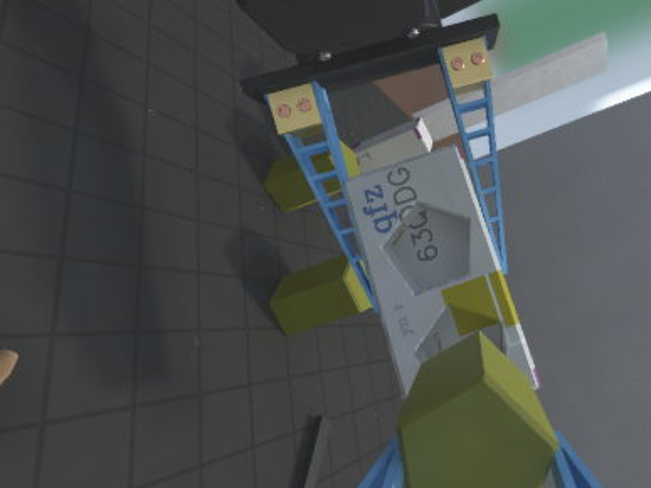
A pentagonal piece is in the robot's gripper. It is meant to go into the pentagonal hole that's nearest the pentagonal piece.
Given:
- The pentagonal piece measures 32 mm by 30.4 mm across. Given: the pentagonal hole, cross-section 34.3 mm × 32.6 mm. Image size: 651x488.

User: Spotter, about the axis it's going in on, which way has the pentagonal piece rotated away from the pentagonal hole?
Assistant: Clockwise
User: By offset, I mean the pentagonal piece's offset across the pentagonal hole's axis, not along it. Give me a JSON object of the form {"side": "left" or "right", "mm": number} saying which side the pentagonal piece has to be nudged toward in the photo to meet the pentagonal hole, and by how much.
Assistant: {"side": "left", "mm": 3}
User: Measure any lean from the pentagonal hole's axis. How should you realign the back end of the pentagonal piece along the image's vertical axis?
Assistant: Tilt it up
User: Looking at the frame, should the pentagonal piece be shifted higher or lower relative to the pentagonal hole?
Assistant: Higher
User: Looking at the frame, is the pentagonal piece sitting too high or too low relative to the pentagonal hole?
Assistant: Too low
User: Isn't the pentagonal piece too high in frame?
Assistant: No
